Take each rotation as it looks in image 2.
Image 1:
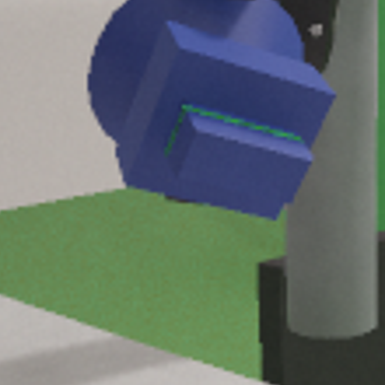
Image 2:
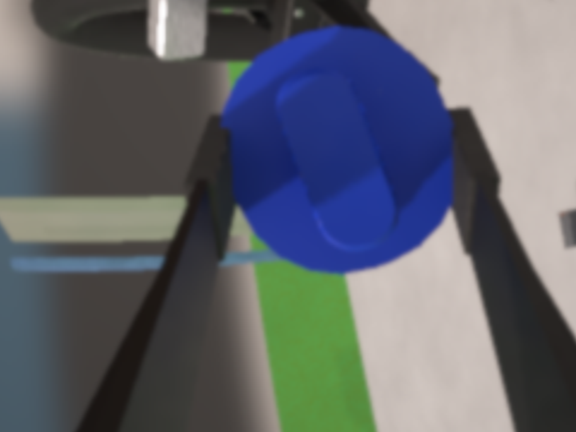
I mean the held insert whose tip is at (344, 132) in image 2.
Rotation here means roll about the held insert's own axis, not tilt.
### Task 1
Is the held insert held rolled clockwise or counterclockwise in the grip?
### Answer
counterclockwise
